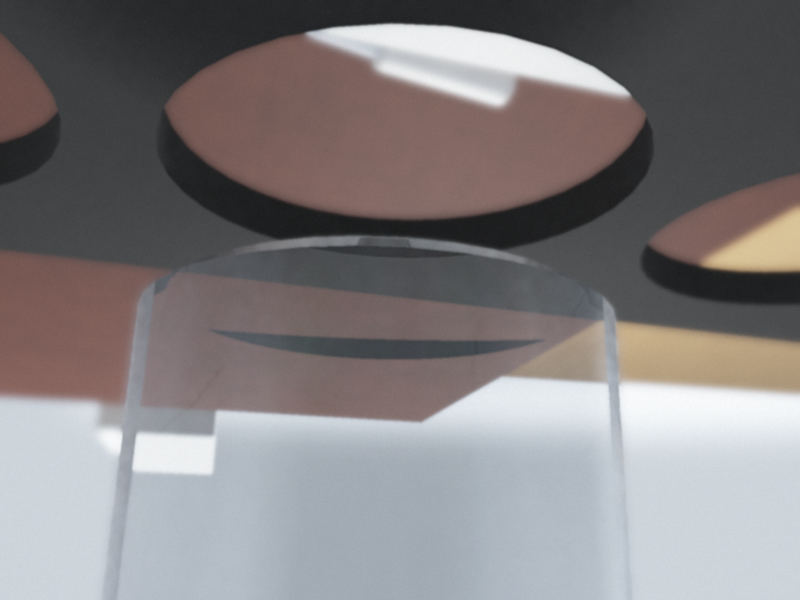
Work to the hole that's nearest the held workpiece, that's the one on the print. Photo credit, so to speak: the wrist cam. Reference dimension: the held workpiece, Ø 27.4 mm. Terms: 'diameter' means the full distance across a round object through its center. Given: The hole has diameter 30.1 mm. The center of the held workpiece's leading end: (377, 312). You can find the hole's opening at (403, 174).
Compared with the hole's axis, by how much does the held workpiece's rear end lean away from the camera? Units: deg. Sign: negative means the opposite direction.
0
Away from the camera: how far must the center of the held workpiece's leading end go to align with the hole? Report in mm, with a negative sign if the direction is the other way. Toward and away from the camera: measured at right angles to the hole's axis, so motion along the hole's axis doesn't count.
-0.5
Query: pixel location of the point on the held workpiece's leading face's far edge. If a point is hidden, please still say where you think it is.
(378, 359)
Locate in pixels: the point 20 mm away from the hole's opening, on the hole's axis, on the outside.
(395, 503)
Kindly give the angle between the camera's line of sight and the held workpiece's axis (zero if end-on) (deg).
74 degrees
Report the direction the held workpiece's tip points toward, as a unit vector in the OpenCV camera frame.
[0.02, -0.95, 0.30]
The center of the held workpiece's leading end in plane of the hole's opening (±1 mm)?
no
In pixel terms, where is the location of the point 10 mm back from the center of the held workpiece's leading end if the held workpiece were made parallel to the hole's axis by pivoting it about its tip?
(372, 483)
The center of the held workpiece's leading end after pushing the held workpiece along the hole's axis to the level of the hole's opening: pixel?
(382, 177)
